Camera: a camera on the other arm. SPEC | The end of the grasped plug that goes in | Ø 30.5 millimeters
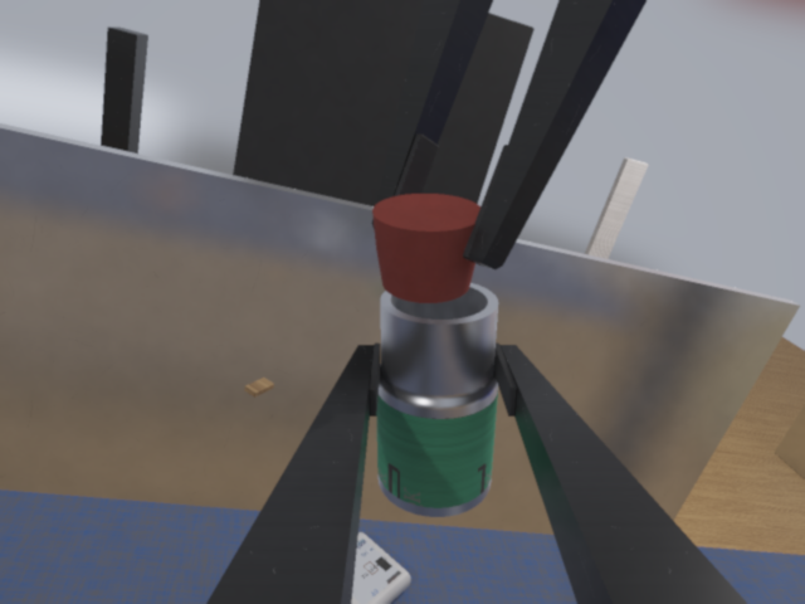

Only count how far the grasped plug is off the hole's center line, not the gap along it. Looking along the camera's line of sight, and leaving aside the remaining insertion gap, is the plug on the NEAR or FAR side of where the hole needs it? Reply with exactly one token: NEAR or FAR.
NEAR
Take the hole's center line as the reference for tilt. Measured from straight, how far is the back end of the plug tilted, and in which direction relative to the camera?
5°, toward the camera
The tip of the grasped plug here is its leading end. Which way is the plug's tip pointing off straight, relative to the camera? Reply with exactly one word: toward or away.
away
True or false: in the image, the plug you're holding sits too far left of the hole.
True
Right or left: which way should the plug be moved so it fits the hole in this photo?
right
